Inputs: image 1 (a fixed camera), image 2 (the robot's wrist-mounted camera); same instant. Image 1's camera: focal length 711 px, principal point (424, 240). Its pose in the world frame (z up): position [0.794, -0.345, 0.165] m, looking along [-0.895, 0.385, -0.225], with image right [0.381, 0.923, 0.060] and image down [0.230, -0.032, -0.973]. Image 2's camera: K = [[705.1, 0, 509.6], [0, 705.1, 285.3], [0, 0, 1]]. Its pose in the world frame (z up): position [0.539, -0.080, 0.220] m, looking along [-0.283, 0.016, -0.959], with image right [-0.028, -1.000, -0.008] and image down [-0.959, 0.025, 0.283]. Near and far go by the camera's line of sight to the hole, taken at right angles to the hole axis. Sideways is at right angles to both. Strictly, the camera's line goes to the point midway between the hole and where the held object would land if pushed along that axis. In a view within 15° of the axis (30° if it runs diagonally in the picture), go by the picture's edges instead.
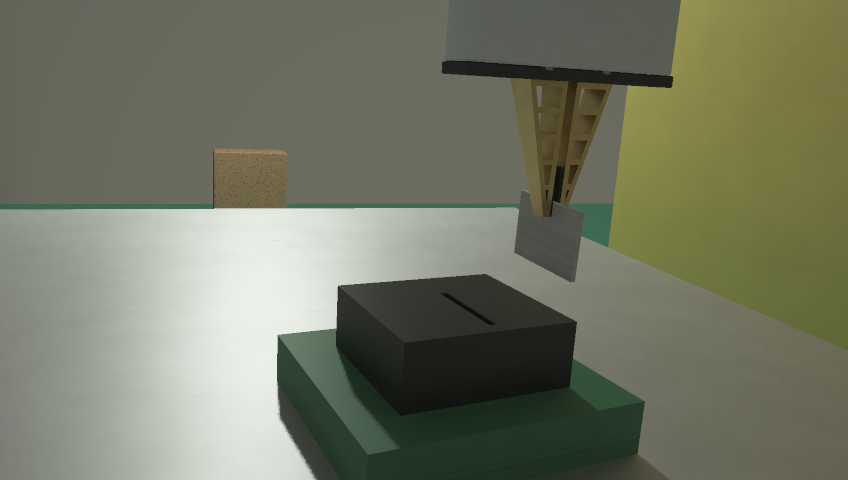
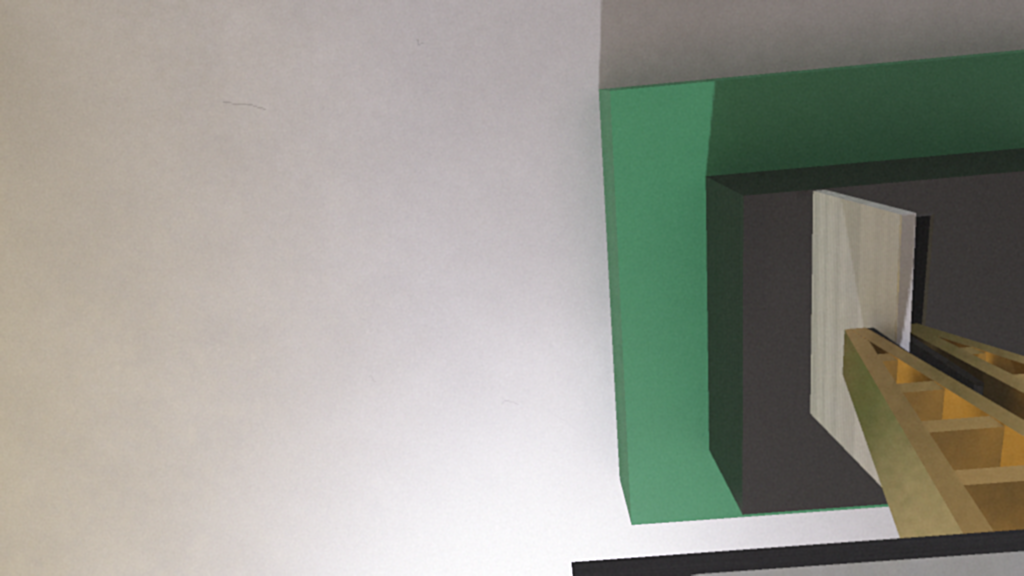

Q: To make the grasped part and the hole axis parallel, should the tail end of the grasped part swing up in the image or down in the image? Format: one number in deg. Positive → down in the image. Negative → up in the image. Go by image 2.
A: 2

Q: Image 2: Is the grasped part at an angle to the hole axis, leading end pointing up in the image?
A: No

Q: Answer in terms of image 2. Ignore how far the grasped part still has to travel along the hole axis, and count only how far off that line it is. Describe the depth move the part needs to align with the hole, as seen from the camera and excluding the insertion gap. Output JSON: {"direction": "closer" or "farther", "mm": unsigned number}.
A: {"direction": "farther", "mm": 36.4}

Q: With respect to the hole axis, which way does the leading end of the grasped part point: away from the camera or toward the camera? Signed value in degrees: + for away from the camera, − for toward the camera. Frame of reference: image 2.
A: 1

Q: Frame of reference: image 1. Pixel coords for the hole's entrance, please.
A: (467, 307)

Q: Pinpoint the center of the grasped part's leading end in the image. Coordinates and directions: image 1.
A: (542, 266)

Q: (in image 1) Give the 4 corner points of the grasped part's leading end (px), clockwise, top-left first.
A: (514, 252), (517, 252), (574, 282), (570, 282)

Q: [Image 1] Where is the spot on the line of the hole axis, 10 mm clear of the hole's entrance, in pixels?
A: (468, 289)

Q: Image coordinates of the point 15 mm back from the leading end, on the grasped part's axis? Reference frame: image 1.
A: (546, 239)

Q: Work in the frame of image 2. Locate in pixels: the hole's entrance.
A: (916, 316)

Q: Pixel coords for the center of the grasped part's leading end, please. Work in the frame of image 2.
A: (817, 305)

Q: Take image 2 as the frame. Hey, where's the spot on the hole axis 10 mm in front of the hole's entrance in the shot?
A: (938, 329)

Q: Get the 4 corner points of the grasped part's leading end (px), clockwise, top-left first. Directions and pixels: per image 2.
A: (812, 190), (824, 189), (821, 412), (810, 413)

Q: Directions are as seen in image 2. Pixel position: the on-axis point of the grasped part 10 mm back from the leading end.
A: (837, 318)

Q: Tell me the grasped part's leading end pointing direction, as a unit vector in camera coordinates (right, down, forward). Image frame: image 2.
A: [0.01, -0.24, 0.97]

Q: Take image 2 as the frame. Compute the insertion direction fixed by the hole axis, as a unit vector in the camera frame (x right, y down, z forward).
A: [0.01, -0.28, 0.96]

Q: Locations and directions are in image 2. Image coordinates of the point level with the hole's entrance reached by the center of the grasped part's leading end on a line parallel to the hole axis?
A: (778, 276)

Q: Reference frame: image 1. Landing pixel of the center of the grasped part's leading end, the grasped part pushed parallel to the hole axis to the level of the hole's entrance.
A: (538, 310)

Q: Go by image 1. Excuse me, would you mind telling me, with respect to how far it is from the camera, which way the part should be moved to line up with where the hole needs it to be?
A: Nearer the camera

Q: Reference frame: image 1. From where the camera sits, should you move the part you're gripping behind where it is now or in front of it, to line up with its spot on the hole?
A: In front
